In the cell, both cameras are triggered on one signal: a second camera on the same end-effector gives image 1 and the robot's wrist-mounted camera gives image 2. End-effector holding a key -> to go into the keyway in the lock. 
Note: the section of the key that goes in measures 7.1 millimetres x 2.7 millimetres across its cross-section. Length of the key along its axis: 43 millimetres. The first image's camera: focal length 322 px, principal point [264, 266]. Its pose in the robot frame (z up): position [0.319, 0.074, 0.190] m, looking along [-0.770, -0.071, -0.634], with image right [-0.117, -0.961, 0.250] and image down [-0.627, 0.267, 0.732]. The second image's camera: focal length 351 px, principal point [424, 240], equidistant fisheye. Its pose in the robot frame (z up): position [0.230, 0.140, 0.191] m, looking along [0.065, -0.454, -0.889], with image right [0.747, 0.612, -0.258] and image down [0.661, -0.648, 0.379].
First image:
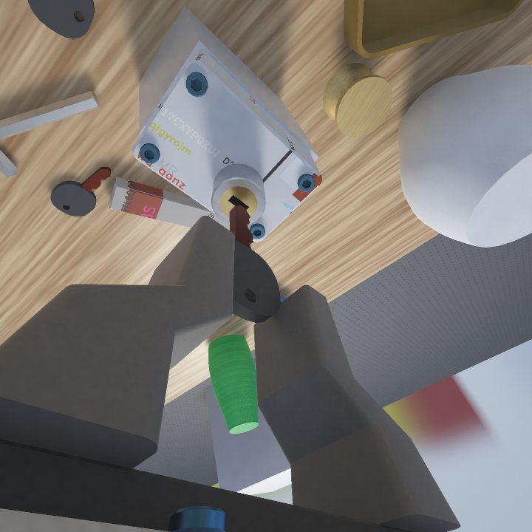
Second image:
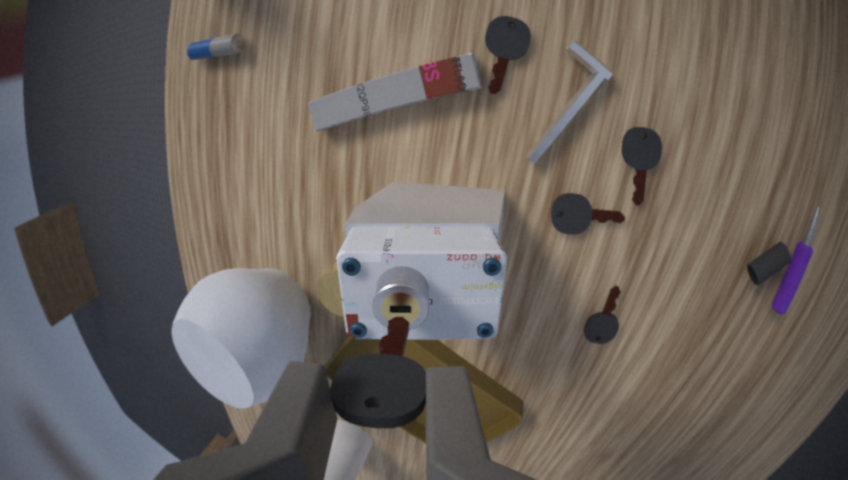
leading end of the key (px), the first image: [240, 209]
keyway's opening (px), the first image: [238, 203]
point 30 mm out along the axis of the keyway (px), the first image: [238, 255]
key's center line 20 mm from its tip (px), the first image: [242, 249]
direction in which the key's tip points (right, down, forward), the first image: [-0.09, -0.71, 0.70]
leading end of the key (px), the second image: [399, 320]
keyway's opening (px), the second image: [400, 309]
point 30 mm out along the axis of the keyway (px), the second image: [394, 373]
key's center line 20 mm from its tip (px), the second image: [388, 358]
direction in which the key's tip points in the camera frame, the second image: [0.09, -0.33, 0.94]
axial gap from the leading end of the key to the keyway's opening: 5.0 mm
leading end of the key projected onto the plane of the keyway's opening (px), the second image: [400, 311]
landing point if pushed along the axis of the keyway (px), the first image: [240, 202]
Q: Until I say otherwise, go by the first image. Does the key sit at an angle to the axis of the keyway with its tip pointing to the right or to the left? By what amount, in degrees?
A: 2° left
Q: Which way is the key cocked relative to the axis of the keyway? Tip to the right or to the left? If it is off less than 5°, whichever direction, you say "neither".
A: neither
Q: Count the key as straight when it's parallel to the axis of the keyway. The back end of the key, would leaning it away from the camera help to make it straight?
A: No
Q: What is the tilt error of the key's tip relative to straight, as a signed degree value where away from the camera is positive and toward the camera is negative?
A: -6°
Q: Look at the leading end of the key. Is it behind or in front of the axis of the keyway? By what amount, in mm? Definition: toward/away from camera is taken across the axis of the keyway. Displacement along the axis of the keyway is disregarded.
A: 0.6 mm in front
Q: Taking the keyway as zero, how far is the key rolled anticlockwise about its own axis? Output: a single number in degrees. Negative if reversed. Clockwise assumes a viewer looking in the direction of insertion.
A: 0
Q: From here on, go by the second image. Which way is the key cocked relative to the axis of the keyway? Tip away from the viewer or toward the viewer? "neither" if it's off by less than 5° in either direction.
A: neither
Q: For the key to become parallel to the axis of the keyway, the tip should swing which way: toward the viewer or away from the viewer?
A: toward
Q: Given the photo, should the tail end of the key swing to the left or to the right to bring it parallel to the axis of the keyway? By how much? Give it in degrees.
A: 6° right
